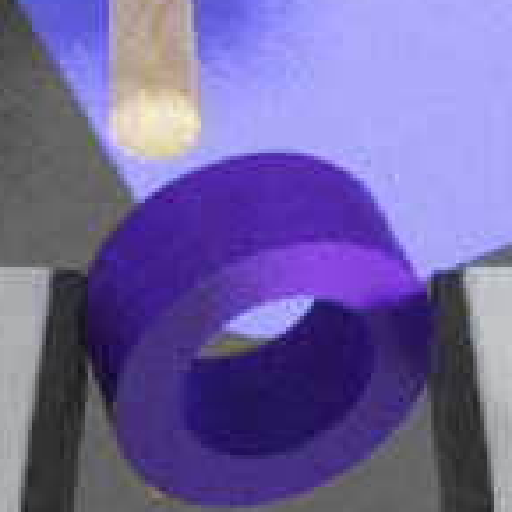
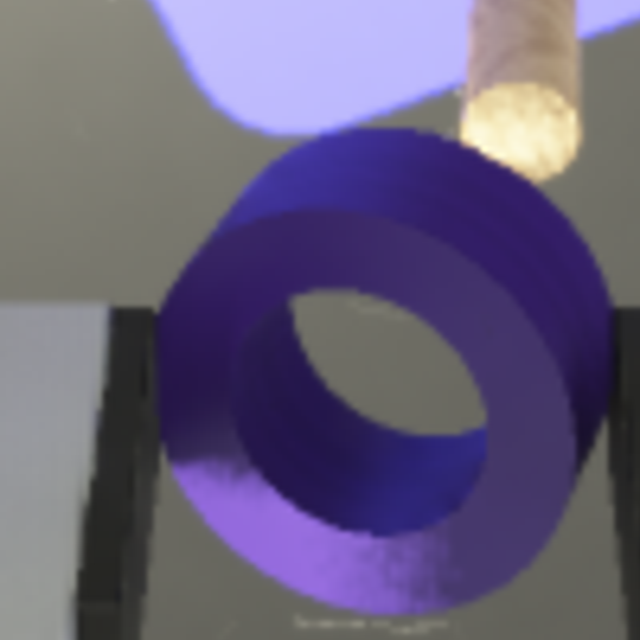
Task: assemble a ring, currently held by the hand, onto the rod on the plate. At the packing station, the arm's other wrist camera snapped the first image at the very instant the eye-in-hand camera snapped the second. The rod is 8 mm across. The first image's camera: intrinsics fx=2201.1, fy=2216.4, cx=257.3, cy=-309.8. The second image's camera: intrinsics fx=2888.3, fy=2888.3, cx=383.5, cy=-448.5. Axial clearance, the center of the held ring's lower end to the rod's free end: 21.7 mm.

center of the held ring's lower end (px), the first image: x=235, y=280
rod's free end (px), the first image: x=153, y=124
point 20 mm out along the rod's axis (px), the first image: x=157, y=267
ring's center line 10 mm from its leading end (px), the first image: x=274, y=370
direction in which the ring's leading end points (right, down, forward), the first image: [-0.31, -0.45, 0.84]
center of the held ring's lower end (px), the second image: x=413, y=319
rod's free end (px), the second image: x=519, y=133
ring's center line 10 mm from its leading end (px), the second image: x=361, y=406
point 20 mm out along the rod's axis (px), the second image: x=514, y=309
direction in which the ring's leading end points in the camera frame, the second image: [0.31, -0.25, 0.92]
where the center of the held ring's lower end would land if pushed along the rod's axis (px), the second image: x=429, y=127
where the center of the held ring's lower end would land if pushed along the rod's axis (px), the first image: x=223, y=124
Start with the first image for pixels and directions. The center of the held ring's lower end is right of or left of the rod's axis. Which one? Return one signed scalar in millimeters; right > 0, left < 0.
6
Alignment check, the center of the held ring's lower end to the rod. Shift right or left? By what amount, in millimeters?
left, 6 mm
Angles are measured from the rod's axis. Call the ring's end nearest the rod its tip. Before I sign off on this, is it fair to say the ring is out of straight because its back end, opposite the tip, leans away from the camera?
Yes
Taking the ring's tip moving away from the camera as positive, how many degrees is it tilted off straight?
-6°
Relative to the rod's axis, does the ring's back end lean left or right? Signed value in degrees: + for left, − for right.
-14
